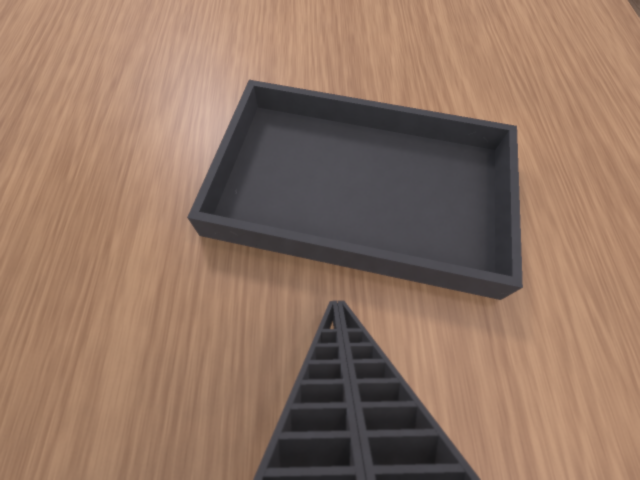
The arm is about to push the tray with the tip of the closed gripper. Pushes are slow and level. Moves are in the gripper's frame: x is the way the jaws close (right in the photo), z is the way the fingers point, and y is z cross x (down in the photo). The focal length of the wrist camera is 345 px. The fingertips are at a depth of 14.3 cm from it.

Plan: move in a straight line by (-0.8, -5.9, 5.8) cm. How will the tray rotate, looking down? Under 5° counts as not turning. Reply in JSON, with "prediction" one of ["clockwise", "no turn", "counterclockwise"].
{"prediction": "clockwise"}
